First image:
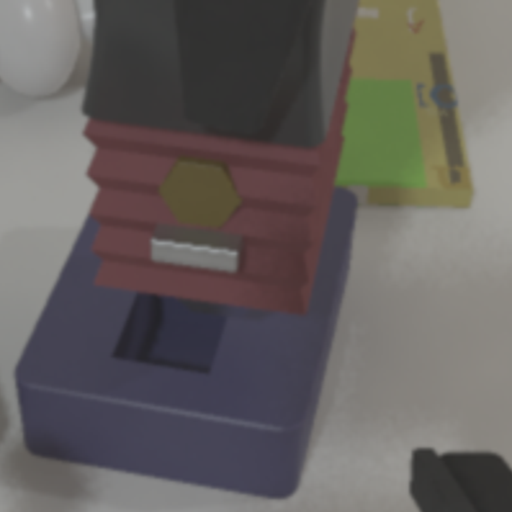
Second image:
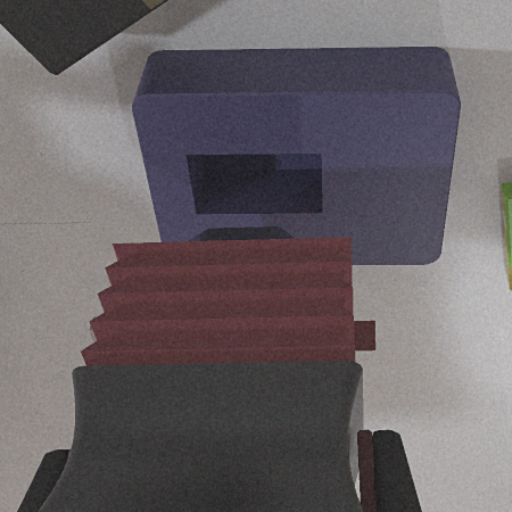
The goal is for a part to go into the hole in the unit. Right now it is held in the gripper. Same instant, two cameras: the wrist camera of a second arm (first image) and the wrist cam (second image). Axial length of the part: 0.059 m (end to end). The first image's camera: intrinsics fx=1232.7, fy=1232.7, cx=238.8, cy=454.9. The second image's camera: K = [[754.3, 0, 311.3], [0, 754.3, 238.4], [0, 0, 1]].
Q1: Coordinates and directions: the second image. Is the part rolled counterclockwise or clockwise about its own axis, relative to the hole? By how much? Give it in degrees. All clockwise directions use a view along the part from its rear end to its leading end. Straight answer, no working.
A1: counterclockwise, 1°
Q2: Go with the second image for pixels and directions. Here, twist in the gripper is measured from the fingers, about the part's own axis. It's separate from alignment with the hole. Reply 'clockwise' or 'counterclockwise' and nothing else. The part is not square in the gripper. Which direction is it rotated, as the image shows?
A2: clockwise
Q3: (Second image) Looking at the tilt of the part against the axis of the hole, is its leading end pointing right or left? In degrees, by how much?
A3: 0°
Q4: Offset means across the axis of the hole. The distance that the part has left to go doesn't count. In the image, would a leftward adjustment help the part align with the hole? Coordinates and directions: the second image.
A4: No
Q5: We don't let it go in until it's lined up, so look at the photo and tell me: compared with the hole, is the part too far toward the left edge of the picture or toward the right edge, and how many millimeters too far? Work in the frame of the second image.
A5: Toward the left edge, 0.8 mm
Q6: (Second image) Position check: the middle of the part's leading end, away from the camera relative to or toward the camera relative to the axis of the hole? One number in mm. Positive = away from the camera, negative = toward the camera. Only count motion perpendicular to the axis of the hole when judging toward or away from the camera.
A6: 7.1
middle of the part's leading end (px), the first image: (225, 284)
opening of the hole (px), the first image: (180, 309)
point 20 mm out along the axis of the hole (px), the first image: (179, 195)
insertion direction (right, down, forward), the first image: [-0.03, 0.66, 0.75]
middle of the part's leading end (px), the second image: (246, 241)
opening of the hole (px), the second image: (256, 185)
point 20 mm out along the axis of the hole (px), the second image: (248, 263)
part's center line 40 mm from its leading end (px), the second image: (225, 436)
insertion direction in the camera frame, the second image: [0.01, -0.69, 0.73]
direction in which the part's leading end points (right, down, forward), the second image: [0.01, -0.69, 0.73]
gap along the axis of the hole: 7.6 mm
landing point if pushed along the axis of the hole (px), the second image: (249, 213)
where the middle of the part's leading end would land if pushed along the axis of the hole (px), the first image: (224, 326)
